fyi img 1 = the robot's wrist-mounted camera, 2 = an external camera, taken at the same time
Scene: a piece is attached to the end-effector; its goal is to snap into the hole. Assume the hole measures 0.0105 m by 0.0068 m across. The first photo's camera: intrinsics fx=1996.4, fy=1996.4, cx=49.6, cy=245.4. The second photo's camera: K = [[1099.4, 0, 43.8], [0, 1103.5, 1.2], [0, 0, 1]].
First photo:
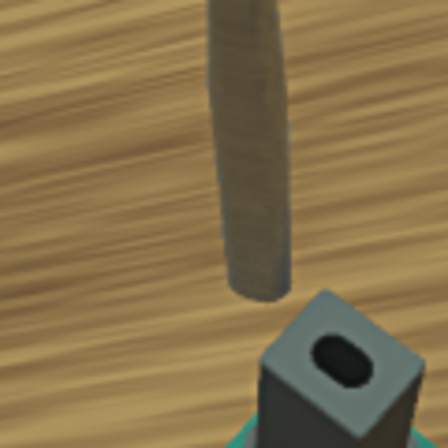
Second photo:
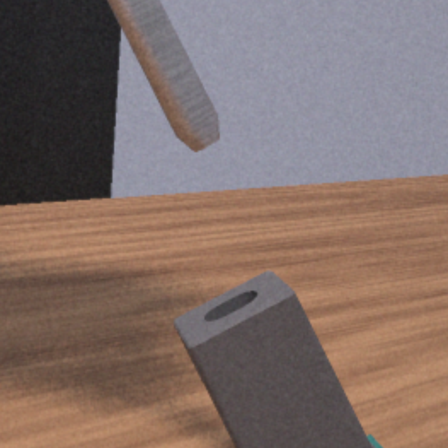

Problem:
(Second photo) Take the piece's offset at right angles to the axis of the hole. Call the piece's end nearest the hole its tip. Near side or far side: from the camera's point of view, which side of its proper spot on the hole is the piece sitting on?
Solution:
Far side
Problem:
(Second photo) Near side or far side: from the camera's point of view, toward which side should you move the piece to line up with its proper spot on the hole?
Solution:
Near side
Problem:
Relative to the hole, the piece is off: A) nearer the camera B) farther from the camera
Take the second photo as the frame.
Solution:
B
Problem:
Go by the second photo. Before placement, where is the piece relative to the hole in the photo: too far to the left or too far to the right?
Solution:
It's too far to the right.
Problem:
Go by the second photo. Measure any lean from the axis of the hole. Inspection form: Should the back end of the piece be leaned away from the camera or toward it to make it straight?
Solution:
The back end should be leaned 4° toward the camera.
